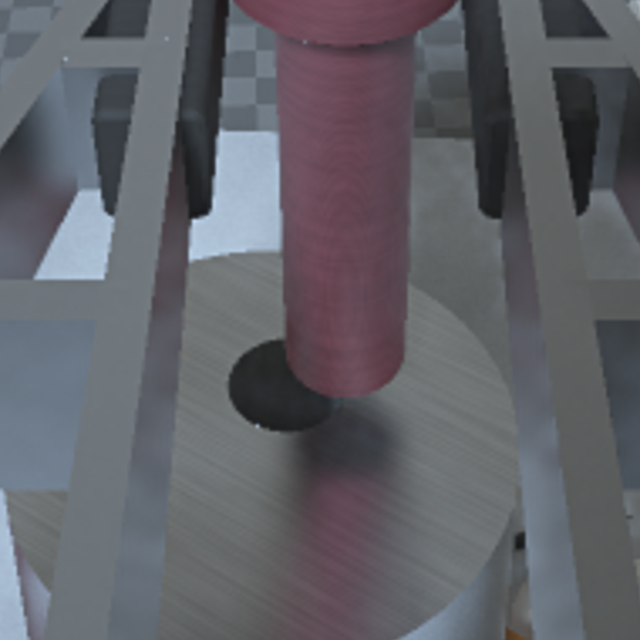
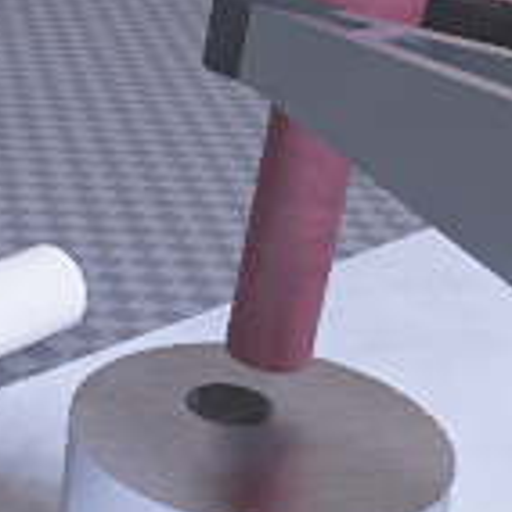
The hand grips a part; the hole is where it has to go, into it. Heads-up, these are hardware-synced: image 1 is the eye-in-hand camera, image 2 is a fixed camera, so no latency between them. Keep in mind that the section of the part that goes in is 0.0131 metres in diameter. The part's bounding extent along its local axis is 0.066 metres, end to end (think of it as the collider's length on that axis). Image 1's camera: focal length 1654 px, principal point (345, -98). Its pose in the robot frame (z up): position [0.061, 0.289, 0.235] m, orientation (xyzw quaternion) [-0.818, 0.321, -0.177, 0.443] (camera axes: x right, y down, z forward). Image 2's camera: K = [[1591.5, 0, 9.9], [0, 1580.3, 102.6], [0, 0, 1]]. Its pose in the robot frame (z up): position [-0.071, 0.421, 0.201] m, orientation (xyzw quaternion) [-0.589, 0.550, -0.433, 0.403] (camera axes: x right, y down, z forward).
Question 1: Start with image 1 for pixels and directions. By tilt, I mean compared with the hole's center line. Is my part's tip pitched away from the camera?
Yes.
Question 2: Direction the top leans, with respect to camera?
Toward the camera.
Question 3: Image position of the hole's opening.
(287, 383)
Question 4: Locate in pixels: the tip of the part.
(345, 346)
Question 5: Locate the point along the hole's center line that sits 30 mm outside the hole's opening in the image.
(282, 184)
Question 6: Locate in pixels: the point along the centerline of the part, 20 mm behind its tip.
(345, 223)
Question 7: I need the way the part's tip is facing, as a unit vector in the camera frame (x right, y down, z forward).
[0.00, 0.79, 0.61]
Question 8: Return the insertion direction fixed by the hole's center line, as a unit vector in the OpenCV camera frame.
[0.00, 0.84, 0.55]
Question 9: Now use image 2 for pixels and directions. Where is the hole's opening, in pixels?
(229, 404)
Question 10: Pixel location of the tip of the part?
(267, 351)
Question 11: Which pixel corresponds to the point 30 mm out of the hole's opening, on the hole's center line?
(252, 218)
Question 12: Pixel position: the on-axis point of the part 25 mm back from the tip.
(298, 201)
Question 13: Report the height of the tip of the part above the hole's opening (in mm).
7
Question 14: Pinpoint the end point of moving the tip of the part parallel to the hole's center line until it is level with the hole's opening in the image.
(262, 394)
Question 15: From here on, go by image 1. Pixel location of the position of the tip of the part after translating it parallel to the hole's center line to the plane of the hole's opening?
(345, 392)
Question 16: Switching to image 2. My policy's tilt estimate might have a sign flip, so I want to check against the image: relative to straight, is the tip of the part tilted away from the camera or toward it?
The tip is tilted away from the camera.
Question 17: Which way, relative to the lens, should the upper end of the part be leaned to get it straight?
Away from the lens
